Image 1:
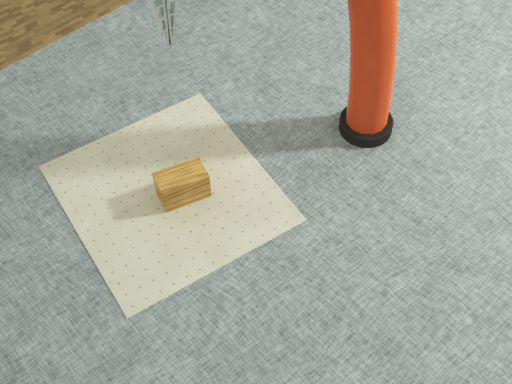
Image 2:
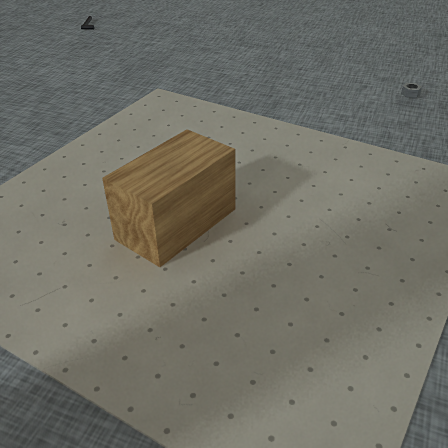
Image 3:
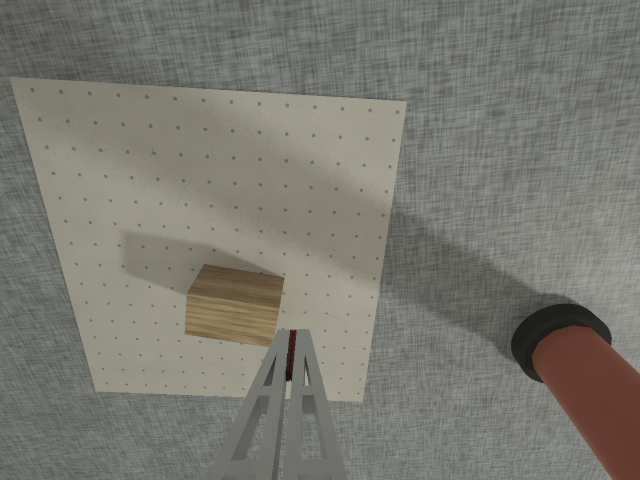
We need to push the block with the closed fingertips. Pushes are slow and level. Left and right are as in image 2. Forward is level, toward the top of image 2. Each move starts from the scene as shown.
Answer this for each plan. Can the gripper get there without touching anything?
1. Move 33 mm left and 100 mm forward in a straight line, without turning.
Yes.
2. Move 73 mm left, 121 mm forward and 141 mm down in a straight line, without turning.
Yes.
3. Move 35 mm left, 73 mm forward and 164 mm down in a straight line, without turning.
Yes.
